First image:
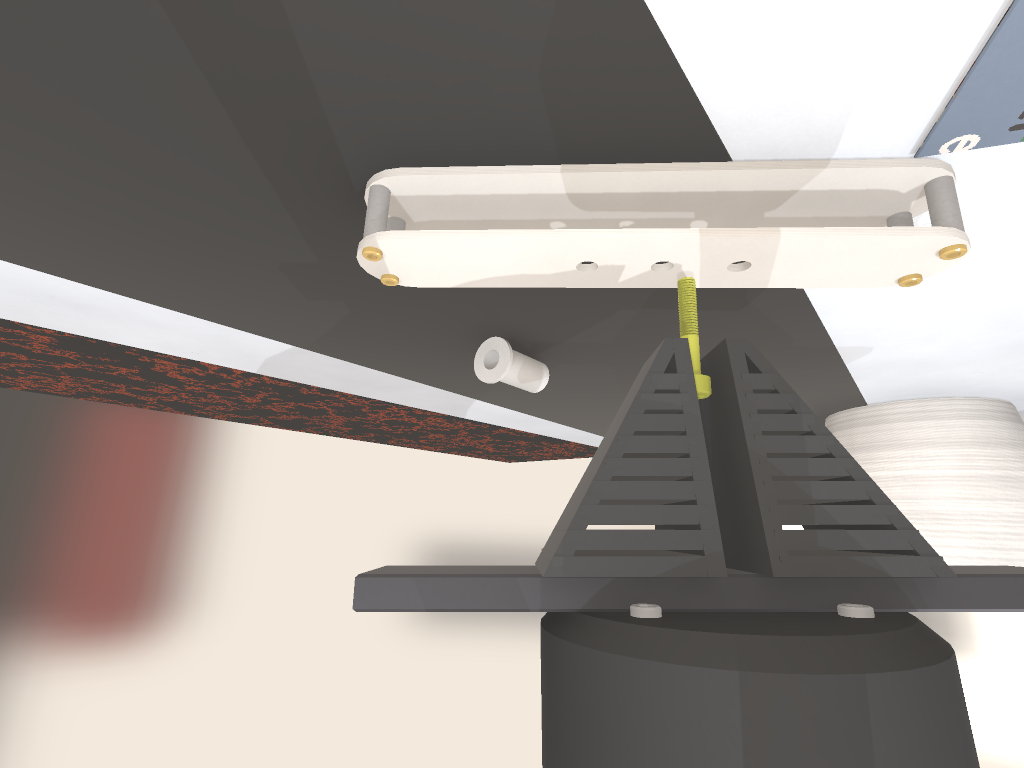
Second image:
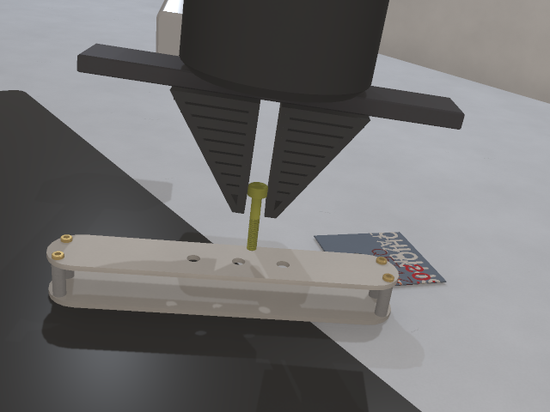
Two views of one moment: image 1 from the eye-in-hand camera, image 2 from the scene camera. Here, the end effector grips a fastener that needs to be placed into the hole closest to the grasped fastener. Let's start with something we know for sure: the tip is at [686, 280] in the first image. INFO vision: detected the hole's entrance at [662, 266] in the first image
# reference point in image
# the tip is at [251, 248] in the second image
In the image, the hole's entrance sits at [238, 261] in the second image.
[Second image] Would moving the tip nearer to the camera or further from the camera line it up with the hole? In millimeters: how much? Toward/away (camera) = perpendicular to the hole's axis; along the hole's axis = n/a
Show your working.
The second image: tip at [251, 248], hole at [238, 261]
The first image: tip at [686, 280], hole at [662, 266]
Let g be the gap along the axis, d the offset away from the second image's camera, and s the offset to the right in the second image
s ≈ 4.5 mm
In the second image it looks 5.5 mm out along the axis: 0.86 g + 0.51 d - 0.01 s = 5.5
In the first image it looks 3.6 mm out along the axis: 0.89 g - 0.44 d + 0.13 s = 3.6
Solving: g = 4.8 mm, d = 2.8 mm
Final answer: nearer, 2.8 mm
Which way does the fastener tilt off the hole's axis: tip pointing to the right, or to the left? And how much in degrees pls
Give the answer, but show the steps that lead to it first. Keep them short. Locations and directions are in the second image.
Tip at [251, 248]
20 mm back along its center line: [256, 202]
If it were straight, that would be at [256, 202]
The difference has a component of 0.0 px to the left
At about 2.65 px/mm, that's 0.0 / 2.65 = 0.0 mm
Its back end leans asin(0.0 / 20) = 0° that way
Final answer: 0°
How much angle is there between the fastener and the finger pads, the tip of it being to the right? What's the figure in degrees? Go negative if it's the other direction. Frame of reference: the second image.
2
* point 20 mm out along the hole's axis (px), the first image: [665, 347]
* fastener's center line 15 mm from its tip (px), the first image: [689, 342]
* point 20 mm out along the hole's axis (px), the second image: [242, 215]
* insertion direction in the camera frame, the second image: [-0.11, 0.90, 0.43]
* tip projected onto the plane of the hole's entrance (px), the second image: [250, 259]
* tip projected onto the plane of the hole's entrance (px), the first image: [685, 261]
